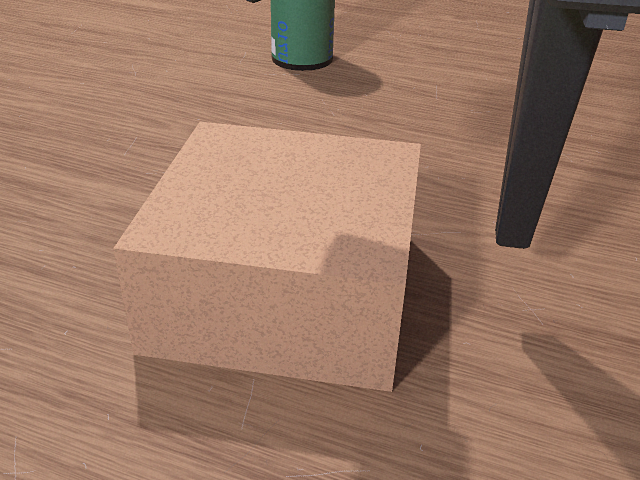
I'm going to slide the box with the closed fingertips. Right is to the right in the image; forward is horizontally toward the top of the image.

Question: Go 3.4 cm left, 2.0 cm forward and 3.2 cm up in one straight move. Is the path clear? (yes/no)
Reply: yes
